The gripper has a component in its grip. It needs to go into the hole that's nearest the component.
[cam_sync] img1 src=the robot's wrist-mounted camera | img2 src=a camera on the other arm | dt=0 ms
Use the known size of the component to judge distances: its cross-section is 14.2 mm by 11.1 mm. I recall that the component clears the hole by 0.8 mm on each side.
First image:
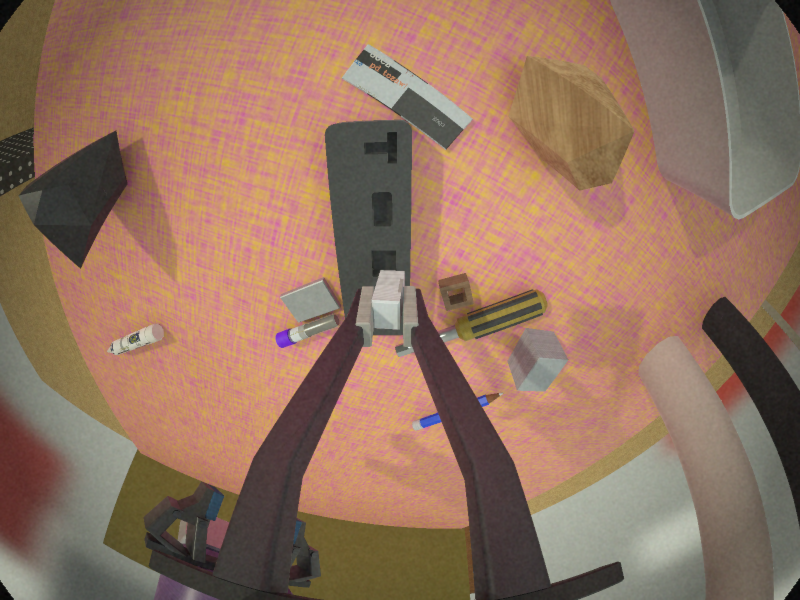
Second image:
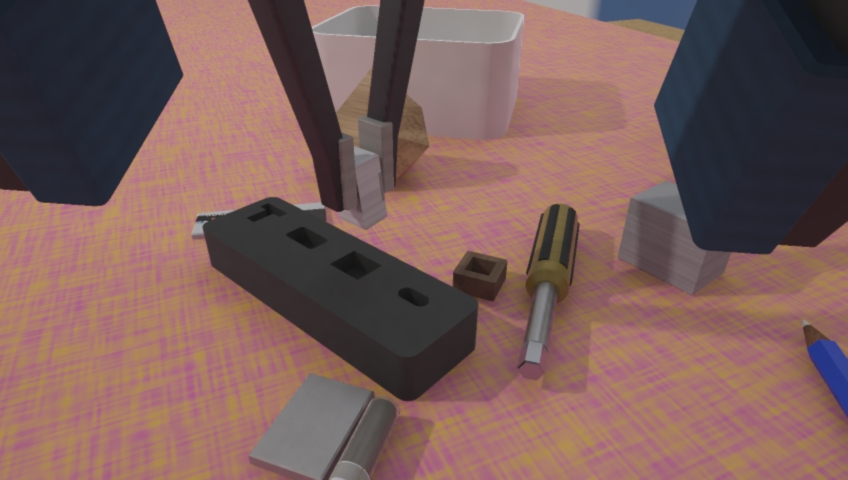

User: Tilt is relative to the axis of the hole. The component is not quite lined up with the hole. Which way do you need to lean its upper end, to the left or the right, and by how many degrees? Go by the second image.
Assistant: To the right, 5°
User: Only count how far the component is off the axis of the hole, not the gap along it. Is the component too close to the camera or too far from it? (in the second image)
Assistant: Too far
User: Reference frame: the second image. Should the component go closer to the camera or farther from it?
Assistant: Closer
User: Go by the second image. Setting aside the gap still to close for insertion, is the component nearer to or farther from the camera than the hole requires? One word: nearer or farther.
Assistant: farther
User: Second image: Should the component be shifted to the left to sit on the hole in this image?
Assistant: Yes
